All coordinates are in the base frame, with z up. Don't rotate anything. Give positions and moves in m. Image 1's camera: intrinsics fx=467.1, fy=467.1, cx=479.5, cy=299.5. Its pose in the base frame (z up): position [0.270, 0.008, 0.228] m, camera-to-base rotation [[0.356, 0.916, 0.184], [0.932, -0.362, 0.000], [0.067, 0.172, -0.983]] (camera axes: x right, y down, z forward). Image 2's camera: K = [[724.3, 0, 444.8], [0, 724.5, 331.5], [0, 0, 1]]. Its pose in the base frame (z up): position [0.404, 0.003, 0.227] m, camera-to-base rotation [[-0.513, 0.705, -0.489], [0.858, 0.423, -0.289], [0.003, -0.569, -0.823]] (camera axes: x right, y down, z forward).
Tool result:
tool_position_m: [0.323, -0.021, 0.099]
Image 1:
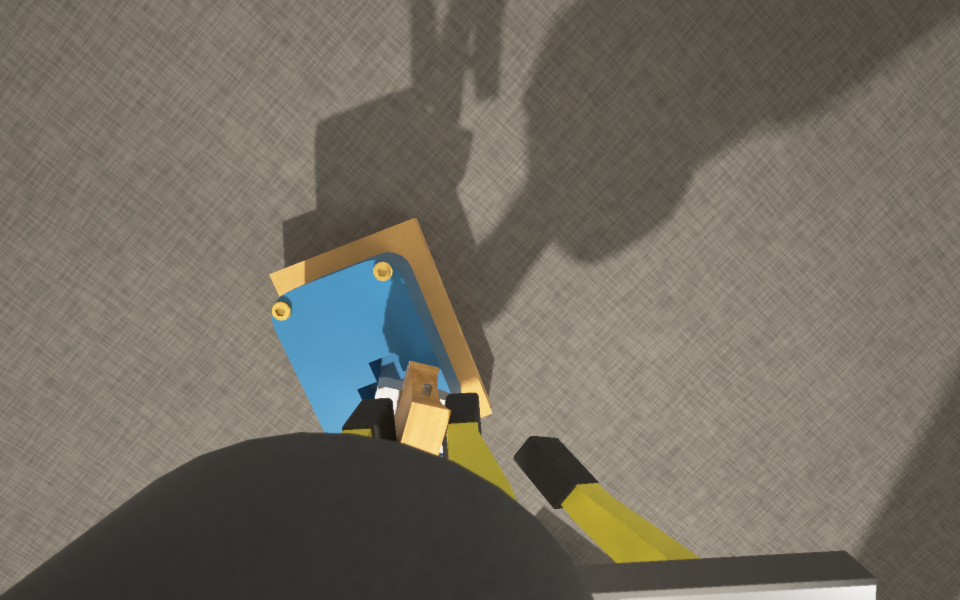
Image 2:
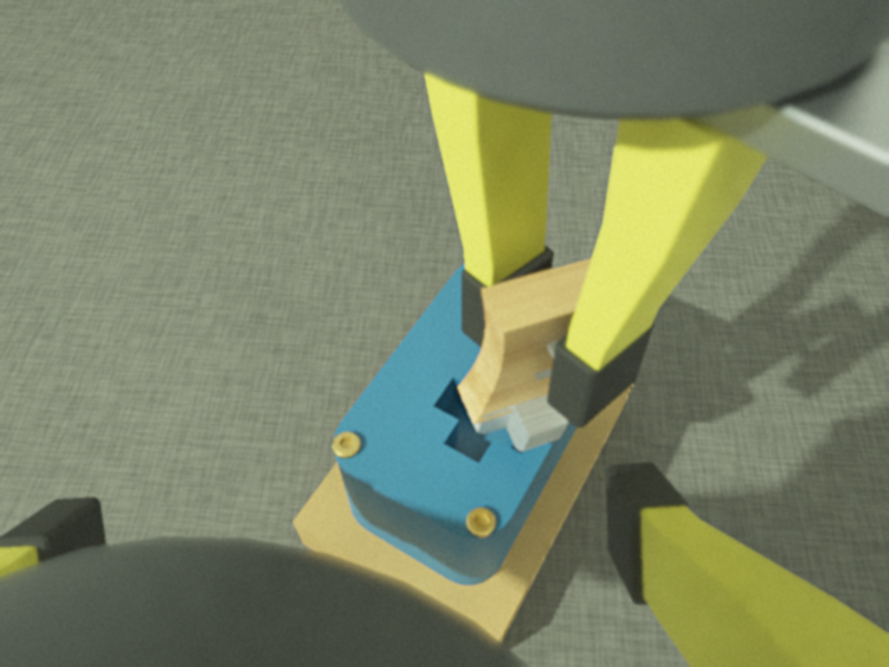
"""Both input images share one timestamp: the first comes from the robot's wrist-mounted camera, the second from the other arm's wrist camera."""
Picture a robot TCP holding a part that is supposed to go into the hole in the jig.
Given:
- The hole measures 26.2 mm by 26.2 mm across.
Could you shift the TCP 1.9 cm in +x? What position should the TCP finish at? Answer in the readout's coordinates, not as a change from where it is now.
[0.342, -0.021, 0.099]
